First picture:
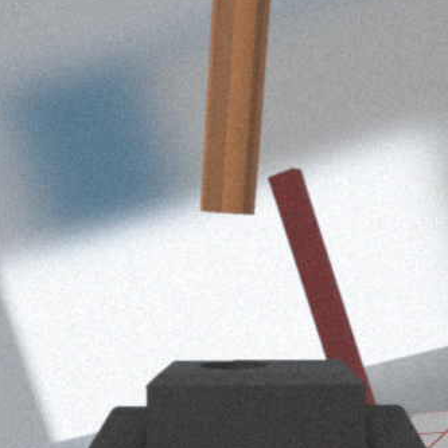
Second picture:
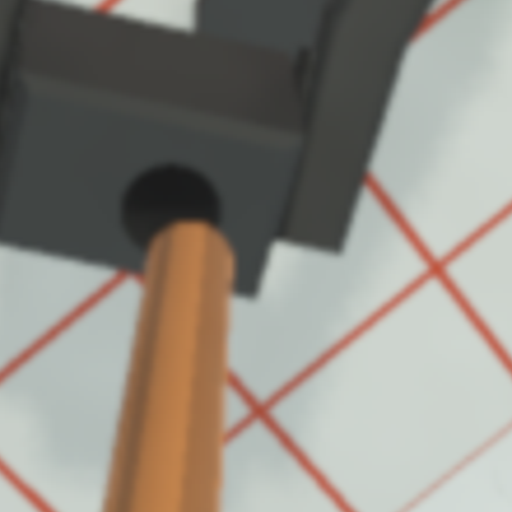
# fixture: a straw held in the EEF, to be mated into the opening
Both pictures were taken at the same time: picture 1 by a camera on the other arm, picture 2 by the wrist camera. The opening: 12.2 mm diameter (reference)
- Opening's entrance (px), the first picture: (234, 365)
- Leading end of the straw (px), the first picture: (227, 212)
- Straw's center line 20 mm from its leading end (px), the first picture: (235, 88)
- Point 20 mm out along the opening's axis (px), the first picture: (232, 251)
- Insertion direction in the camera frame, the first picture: [0.01, 1.00, 0.03]
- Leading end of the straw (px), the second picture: (189, 263)
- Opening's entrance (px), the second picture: (170, 211)
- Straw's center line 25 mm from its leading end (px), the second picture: (182, 328)
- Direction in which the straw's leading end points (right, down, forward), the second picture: [0.05, -0.34, 0.94]
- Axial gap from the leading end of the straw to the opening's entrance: 26.3 mm
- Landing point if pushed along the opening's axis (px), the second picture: (185, 173)
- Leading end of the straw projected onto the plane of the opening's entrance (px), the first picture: (229, 368)
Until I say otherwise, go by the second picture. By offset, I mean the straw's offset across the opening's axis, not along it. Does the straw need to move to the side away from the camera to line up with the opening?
Yes
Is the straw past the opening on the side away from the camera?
No
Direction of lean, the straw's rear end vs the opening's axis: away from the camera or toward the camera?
Toward
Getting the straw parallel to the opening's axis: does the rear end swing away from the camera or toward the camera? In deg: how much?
9 deg away
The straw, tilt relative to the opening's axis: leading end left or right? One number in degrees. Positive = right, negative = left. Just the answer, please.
2
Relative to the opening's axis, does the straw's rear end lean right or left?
Left
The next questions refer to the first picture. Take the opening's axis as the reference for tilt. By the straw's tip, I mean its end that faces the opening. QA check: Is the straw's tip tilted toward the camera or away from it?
The tip is tilted 9° away from the camera.
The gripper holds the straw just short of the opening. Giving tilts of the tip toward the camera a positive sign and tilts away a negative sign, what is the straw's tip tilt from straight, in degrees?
-9°
